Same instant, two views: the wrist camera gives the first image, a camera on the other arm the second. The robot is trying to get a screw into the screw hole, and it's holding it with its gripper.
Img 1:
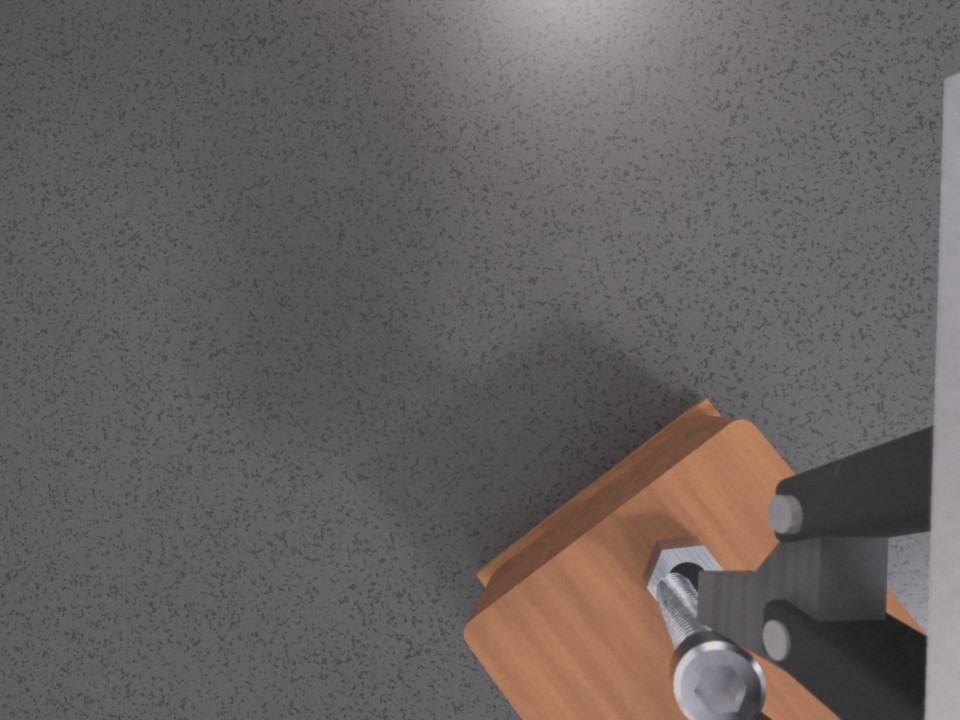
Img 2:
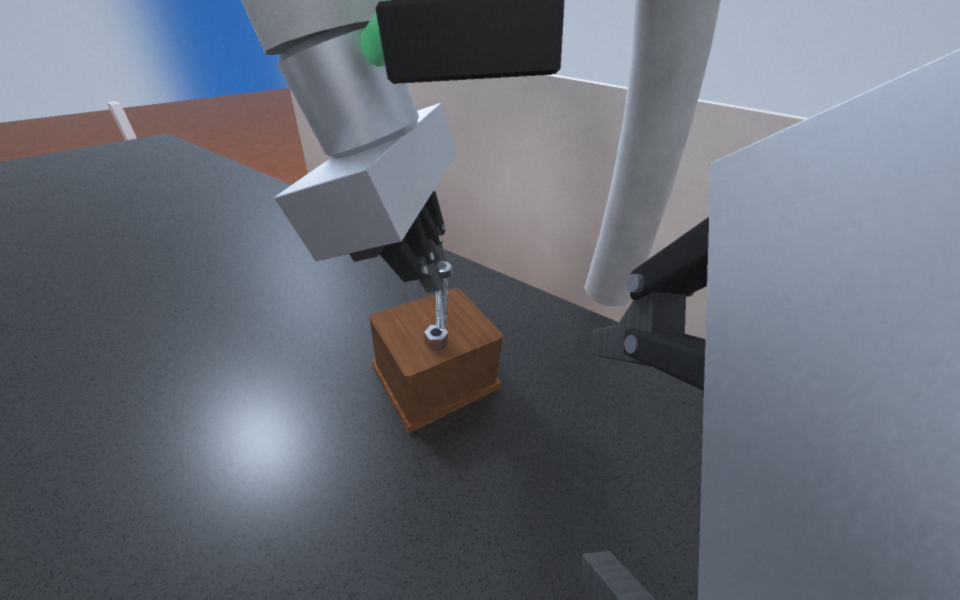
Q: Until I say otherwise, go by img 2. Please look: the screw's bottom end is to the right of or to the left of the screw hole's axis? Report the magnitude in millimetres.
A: Right, 3.7 mm
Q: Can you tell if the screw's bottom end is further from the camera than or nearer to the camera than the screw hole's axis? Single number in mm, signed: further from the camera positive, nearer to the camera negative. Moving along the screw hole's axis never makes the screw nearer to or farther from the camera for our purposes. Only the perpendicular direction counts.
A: -0.3
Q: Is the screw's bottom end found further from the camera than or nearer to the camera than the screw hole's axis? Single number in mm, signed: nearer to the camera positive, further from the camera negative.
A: 0.3
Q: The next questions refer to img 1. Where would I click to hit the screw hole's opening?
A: (688, 583)
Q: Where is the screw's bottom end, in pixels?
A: (674, 591)
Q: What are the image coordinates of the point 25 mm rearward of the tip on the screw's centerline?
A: (691, 628)
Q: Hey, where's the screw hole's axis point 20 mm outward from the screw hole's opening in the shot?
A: (703, 609)
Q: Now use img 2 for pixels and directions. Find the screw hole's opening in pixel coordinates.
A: (436, 332)
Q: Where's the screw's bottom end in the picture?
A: (441, 326)
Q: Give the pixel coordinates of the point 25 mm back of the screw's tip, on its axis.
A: (441, 299)
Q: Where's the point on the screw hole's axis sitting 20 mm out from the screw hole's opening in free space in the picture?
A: (436, 311)
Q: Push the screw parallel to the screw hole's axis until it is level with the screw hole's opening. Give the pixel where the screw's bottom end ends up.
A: (441, 332)
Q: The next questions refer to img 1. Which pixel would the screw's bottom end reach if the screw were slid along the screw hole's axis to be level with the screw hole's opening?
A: (670, 584)
